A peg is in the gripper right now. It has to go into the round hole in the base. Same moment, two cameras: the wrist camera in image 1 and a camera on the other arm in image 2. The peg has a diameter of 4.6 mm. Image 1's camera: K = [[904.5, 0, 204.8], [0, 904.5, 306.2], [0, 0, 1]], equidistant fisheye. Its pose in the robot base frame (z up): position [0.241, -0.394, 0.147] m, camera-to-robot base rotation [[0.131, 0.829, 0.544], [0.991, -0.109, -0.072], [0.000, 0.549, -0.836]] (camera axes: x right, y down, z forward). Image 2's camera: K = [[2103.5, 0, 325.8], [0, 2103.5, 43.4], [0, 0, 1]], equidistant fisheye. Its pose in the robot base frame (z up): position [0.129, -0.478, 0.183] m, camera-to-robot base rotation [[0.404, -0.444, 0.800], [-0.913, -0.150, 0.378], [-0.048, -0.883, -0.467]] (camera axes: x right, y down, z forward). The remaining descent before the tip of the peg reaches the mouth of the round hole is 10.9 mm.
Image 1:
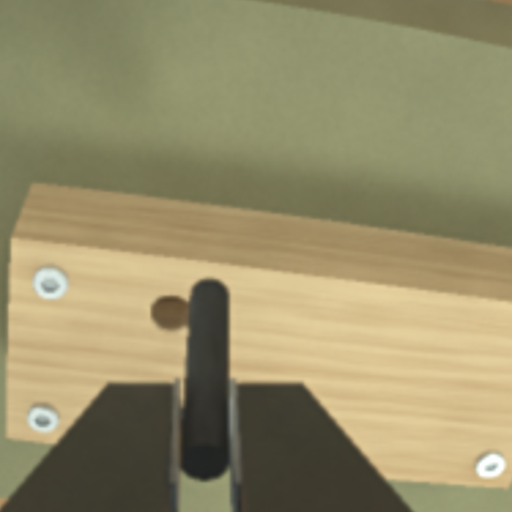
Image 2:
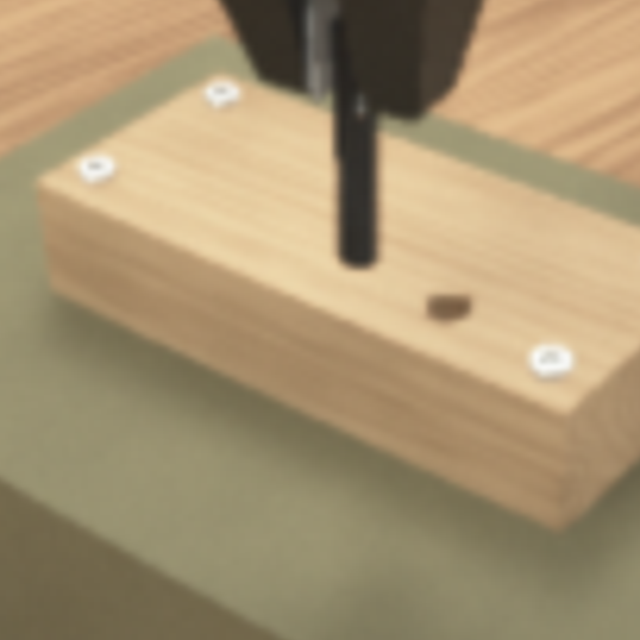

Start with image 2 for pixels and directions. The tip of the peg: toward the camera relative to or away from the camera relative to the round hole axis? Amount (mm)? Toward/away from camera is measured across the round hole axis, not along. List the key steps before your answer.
Image 2: tip at x=359, y=257, round hole at x=447, y=306
Image 1: tip at x=209, y=295, round hole at x=170, y=313
Let g be the gap along the axis, d the offset away from image 2's camera, and s the offset to the right in image 2
s ≈ -9.4 mm
In image 2 it looks 5.4 mm out along the axis: 0.82 g + 0.57 d + 0.01 s = 5.4
In image 1 it looks 4.3 mm across the axis (right is positive): 0.57 d - 0.82 s = 4.3
Solving: g = 10.9 mm, d = -6.0 mm
So: Toward, 6.0 mm
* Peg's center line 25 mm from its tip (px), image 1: x=205, y=439
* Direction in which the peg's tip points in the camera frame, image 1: [0.02, -0.55, 0.84]
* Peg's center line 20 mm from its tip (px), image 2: x=355, y=93
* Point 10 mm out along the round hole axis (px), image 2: x=445, y=230
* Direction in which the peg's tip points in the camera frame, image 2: [0.03, 0.88, 0.48]
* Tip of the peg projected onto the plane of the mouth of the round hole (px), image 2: x=363, y=340
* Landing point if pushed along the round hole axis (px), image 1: x=209, y=248
